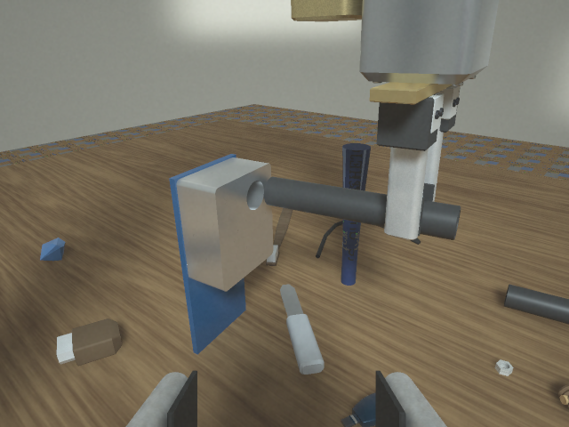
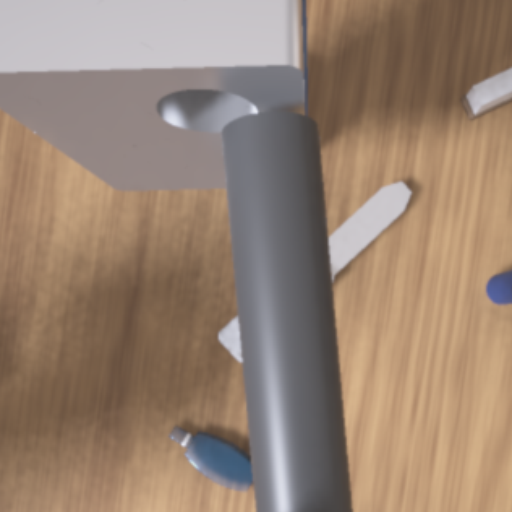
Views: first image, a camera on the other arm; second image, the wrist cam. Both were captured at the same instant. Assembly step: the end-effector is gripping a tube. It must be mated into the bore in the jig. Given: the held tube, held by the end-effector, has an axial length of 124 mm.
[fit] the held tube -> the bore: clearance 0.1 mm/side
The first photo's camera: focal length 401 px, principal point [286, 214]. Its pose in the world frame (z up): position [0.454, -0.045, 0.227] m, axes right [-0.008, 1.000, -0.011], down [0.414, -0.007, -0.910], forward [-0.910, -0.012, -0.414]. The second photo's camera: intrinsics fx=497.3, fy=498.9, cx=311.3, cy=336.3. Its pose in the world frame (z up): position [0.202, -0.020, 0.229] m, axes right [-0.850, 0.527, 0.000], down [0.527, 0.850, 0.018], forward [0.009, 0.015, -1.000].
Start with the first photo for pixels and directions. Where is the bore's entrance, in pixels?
[255, 195]
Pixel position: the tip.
[271, 190]
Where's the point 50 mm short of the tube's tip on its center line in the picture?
[337, 202]
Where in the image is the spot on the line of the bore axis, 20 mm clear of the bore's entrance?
[280, 200]
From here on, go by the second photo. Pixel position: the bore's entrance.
[207, 112]
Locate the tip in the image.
[270, 132]
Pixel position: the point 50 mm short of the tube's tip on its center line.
[291, 369]
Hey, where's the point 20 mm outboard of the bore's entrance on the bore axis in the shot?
[210, 208]
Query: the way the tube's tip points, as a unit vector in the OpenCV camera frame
[-0.09, -1.00, -0.01]
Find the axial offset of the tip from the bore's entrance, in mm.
4 mm
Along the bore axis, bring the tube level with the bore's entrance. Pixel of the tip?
[269, 111]
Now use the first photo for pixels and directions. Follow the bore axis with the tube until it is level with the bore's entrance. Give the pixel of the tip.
[266, 189]
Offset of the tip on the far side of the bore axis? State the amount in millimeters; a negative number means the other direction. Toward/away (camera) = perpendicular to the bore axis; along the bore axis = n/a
12
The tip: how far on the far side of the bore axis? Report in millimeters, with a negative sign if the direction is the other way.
12
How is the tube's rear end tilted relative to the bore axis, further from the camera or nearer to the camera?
further
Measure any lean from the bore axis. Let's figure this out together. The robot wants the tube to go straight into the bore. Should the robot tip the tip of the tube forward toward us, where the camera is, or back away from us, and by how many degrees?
Back away from us, 3 degrees.
